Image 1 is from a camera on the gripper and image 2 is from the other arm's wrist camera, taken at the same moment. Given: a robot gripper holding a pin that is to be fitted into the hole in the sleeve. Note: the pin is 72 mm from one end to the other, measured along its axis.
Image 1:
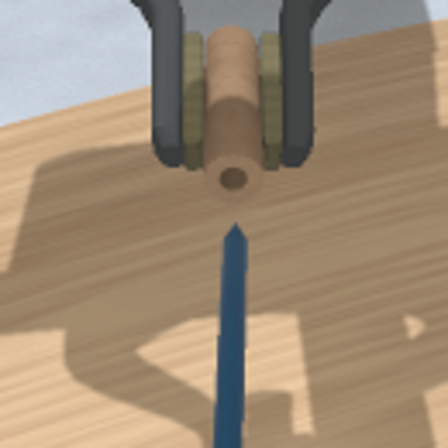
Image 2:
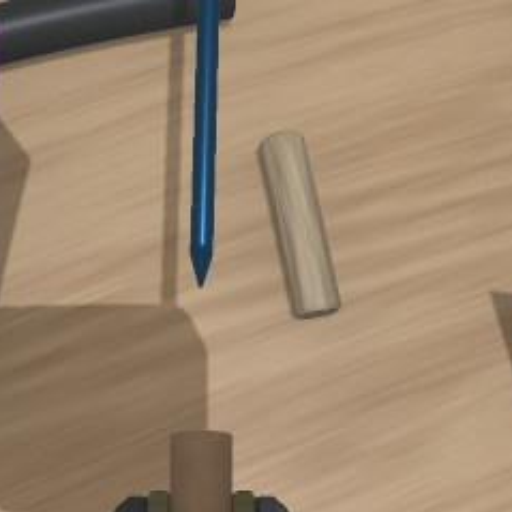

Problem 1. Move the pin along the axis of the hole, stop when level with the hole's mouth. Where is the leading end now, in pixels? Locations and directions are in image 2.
[200, 428]
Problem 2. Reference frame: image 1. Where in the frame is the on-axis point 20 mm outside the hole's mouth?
[235, 289]
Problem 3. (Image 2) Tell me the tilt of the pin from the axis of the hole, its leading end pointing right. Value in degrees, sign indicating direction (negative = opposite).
-1
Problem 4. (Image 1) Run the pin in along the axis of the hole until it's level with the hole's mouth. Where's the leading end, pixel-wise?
[234, 146]
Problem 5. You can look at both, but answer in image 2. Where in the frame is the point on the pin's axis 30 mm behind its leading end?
[207, 35]
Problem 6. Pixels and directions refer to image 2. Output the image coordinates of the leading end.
[200, 288]
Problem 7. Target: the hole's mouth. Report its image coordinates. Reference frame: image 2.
[201, 435]
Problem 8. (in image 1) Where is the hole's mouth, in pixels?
[233, 179]
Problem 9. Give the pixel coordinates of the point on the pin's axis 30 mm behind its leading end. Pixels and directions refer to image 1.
[229, 399]
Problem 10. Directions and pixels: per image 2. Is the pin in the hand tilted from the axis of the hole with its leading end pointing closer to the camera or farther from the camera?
Farther
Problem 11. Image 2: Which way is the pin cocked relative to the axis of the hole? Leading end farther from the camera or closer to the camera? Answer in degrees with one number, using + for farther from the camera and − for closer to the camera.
6
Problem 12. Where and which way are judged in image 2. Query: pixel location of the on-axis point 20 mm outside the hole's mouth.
[201, 258]
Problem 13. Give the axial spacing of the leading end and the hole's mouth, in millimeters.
15 mm
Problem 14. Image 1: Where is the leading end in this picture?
[235, 224]
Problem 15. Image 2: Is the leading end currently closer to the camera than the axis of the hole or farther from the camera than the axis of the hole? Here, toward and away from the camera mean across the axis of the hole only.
Closer
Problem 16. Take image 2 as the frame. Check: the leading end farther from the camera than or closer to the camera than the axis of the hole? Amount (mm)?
Closer, 4 mm
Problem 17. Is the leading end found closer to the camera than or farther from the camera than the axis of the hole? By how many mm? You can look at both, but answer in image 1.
Closer, 4 mm
